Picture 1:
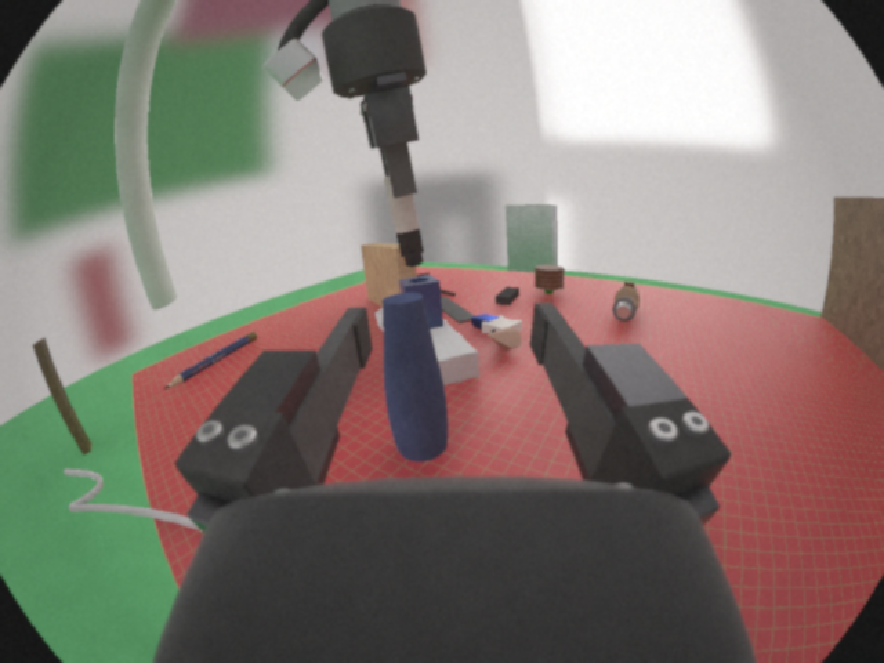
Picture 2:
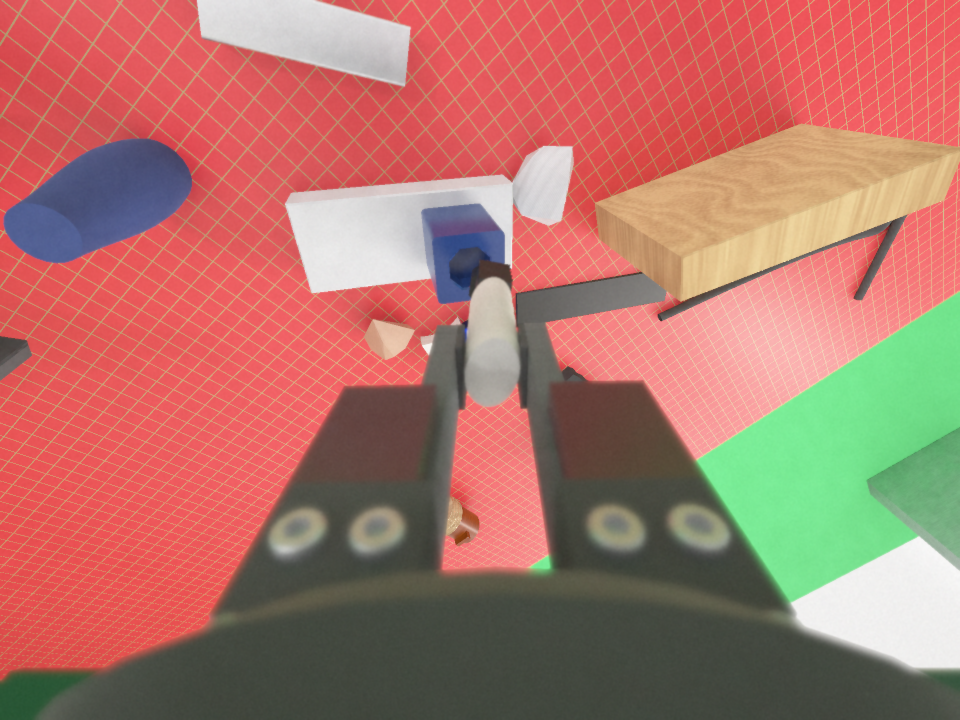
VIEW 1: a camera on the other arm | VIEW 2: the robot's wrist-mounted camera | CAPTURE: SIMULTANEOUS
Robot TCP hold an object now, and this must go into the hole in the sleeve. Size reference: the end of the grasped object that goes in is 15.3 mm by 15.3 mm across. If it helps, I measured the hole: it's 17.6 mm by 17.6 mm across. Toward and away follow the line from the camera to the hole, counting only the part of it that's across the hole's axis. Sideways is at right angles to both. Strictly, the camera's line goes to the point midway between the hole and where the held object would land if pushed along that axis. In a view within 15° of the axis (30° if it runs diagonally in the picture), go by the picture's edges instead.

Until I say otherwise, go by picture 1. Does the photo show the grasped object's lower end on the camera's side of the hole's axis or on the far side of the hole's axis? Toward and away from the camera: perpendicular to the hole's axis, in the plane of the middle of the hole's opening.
far side
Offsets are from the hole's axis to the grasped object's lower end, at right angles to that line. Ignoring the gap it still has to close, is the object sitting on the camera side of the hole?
No
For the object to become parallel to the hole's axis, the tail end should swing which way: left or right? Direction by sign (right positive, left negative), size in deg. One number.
5.9
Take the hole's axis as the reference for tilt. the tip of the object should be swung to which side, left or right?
left
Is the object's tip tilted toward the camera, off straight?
No.
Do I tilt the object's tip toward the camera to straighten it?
Yes.
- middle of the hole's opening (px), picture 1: (418, 280)
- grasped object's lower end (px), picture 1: (414, 263)
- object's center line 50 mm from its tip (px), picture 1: (402, 207)
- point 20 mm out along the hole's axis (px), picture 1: (416, 256)
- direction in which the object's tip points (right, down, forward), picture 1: [0.15, 0.79, 0.59]
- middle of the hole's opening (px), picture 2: (470, 268)
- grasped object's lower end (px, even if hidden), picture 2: (490, 280)
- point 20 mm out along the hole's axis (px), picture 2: (480, 289)
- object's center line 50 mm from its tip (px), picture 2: (491, 329)
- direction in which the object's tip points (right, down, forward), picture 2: [0.02, -0.46, 0.89]
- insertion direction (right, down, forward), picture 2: [-0.22, -0.57, 0.79]
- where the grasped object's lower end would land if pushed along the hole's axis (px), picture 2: (482, 265)
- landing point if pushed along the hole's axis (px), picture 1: (416, 279)
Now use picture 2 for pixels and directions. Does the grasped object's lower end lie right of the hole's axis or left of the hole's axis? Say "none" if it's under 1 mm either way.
right
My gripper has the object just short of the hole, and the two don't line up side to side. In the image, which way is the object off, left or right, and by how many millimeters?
Right, 4.9 mm
